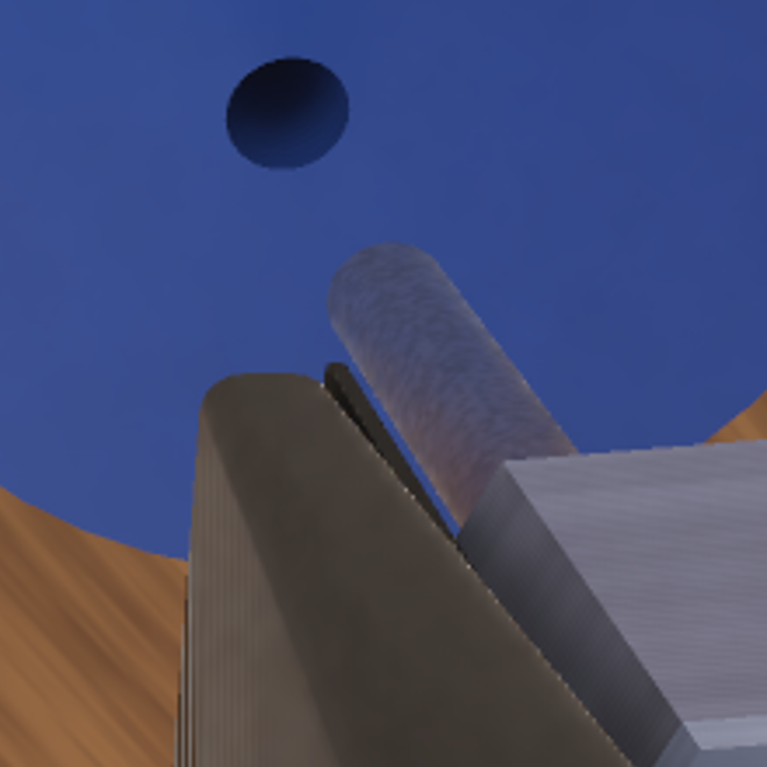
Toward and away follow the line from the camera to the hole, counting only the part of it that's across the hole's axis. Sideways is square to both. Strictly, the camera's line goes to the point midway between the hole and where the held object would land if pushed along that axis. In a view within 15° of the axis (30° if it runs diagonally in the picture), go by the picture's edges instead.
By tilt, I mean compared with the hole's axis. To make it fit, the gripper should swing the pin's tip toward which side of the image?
Right
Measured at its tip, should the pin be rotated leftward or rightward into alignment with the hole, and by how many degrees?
Rightward, 3°
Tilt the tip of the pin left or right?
Right
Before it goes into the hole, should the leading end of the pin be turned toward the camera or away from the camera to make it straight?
toward
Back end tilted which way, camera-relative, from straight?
Toward the camera.
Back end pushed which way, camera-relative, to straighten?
Away from the camera.
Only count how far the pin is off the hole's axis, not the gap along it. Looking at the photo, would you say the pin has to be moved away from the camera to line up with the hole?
No
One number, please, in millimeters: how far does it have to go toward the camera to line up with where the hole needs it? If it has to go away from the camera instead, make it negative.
+3.0 mm
